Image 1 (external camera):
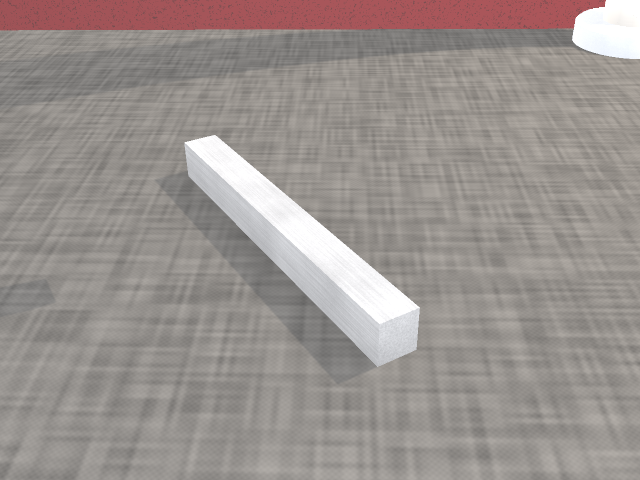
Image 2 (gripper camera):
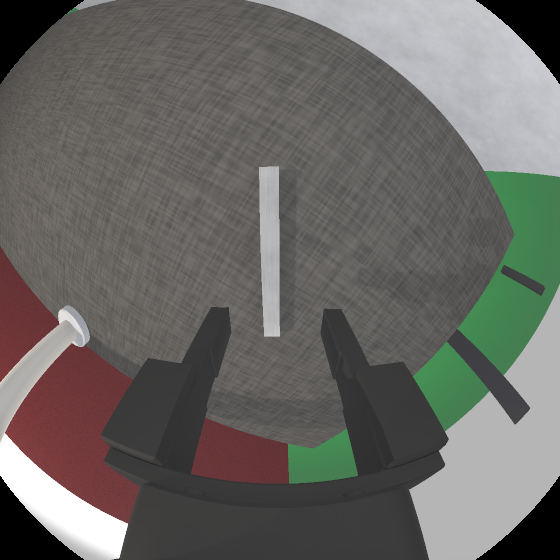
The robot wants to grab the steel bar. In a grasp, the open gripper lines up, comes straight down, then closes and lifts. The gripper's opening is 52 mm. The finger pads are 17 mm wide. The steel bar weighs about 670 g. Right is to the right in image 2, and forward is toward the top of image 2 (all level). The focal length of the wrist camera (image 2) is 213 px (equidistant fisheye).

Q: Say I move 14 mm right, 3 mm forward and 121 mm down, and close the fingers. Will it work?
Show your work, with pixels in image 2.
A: Open fingertips: (266, 257) and (314, 258)
Their height above the table: 18 mm
Way in: a finger hits the steel bar at (265, 265).
Answer: No
